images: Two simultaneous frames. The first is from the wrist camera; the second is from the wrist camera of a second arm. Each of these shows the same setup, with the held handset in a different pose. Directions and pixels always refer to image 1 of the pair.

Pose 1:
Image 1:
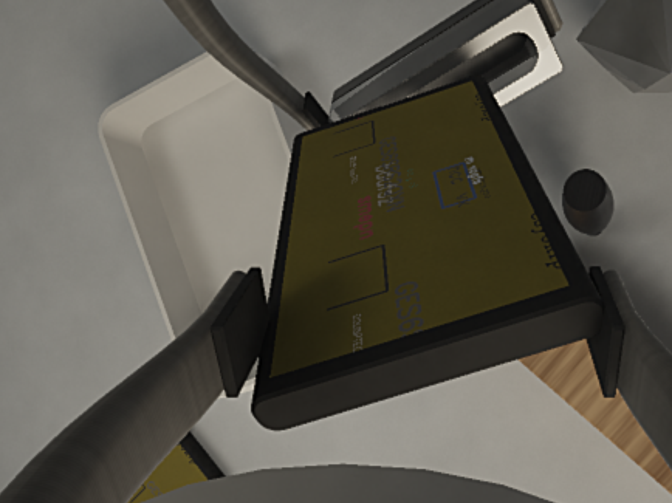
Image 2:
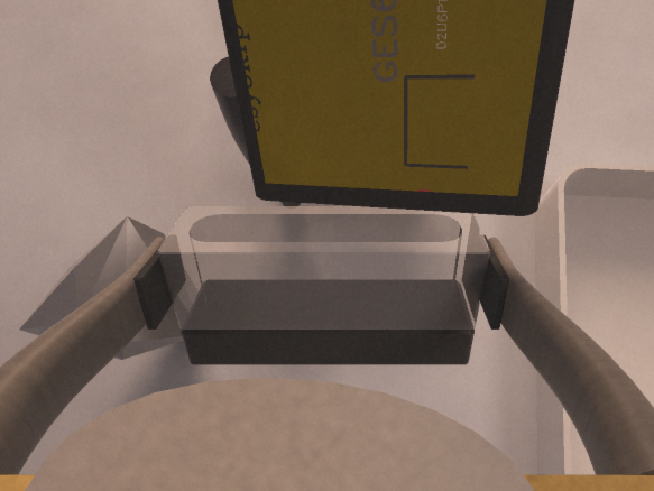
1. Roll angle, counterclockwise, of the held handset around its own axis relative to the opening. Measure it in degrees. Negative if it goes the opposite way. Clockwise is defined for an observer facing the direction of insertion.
-14.4

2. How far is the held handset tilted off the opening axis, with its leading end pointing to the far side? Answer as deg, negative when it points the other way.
0.8

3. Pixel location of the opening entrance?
(442, 100)

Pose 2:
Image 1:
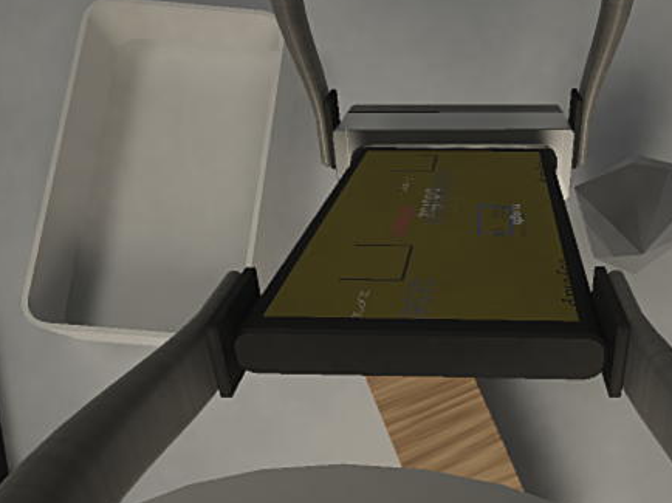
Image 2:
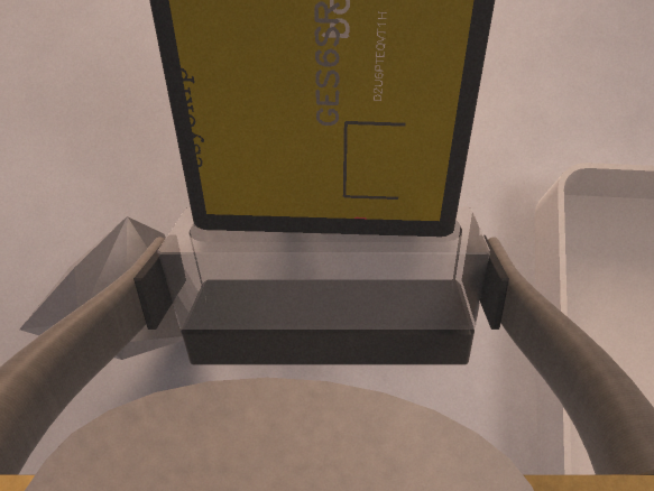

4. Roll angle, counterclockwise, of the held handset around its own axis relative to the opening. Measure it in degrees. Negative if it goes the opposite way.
0.0

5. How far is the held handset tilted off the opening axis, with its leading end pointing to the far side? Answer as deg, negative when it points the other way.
0.6

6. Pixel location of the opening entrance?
(453, 166)

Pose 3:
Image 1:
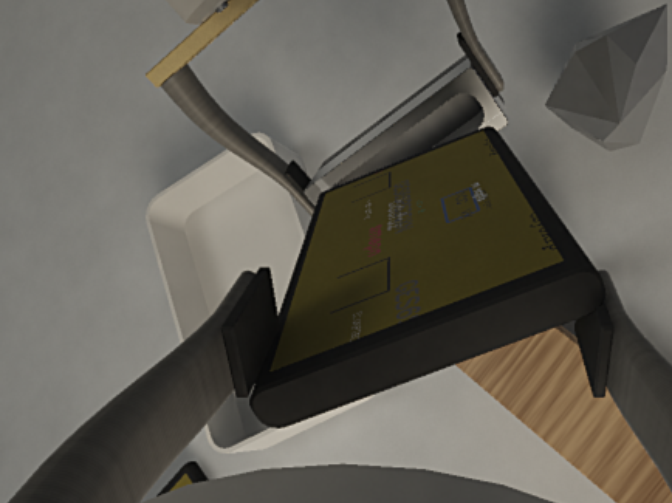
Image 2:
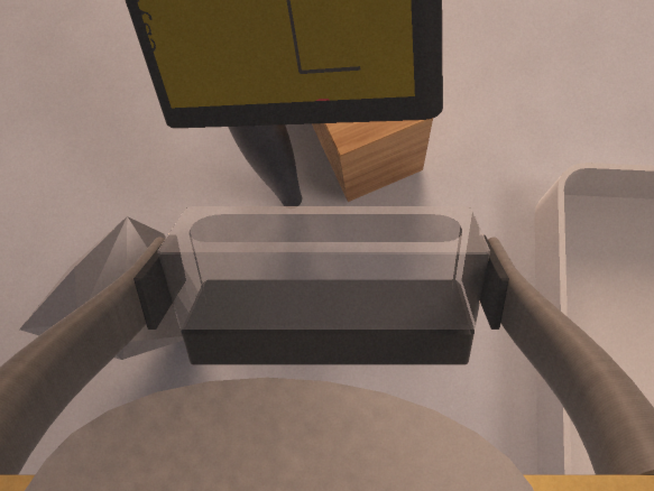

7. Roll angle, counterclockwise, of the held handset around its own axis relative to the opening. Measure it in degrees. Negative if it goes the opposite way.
-15.0

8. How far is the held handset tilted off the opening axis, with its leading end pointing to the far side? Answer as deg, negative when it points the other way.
4.2

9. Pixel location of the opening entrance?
(403, 158)
